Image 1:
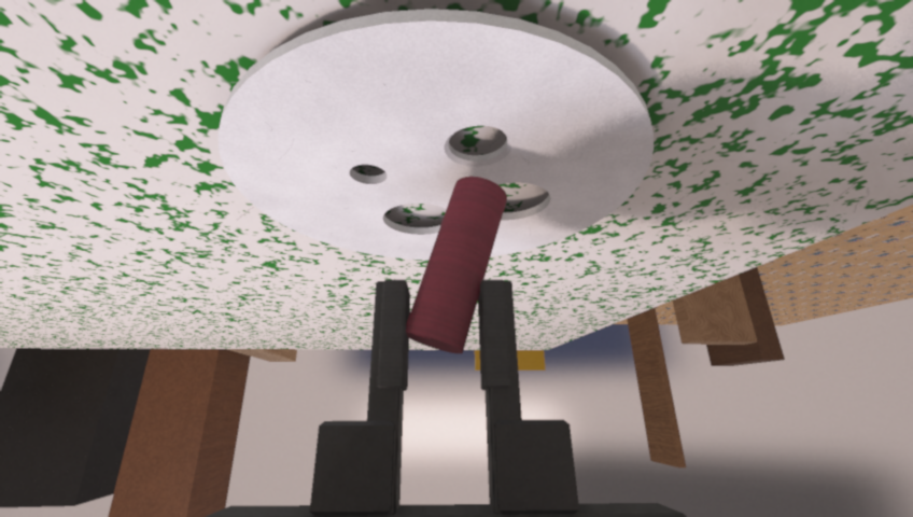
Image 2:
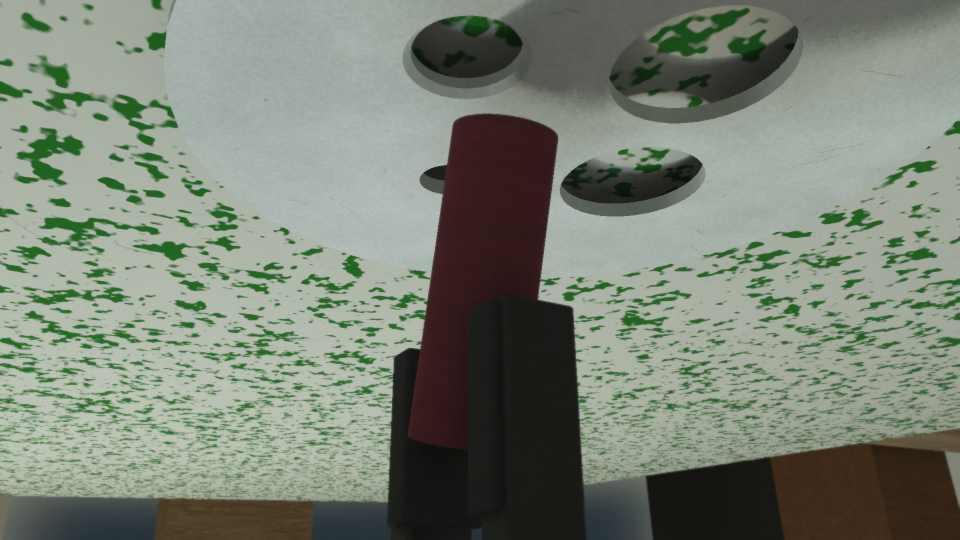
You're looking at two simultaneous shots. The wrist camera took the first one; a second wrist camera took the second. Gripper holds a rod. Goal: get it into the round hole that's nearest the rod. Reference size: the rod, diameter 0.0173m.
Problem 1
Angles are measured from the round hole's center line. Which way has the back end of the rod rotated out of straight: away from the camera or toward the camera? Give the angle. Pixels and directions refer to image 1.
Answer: Toward the camera, 3°
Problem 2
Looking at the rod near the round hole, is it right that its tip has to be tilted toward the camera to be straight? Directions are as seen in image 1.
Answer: Yes
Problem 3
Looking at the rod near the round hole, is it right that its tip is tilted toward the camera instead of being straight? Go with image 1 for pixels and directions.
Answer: No
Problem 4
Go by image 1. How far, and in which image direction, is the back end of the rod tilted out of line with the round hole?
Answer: 17° to the left
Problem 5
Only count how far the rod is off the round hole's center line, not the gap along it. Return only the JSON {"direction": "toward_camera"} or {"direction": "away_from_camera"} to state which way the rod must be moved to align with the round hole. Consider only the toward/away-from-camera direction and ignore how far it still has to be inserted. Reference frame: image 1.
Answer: {"direction": "toward_camera"}
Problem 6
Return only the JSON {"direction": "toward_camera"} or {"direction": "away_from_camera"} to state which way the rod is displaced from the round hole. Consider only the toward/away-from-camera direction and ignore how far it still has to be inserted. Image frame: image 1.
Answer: {"direction": "away_from_camera"}
